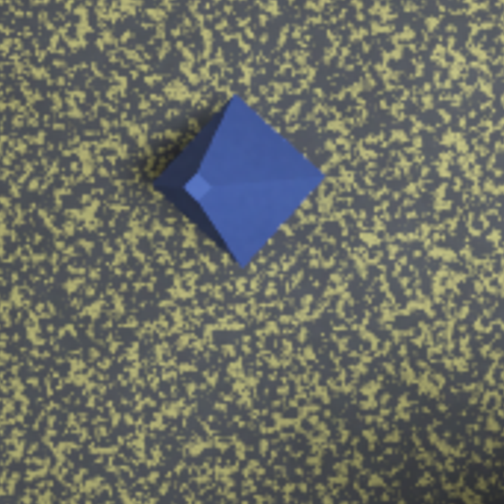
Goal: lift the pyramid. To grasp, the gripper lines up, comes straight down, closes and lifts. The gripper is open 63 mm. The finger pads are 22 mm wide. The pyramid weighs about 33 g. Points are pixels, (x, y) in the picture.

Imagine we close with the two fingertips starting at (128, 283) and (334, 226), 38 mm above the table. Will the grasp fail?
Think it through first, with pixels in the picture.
Way in: clear.
The fingers overlap it by 4 mm from their tips.
They meet a corner or a slope.
That's too steep for friction to hold.
Answer: Yes
